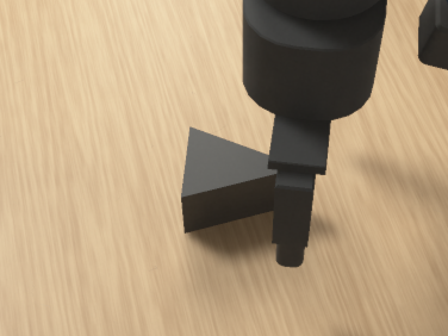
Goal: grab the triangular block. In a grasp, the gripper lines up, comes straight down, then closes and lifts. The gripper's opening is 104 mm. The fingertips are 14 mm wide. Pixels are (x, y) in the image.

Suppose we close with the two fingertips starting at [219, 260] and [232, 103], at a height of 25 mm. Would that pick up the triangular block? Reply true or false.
true
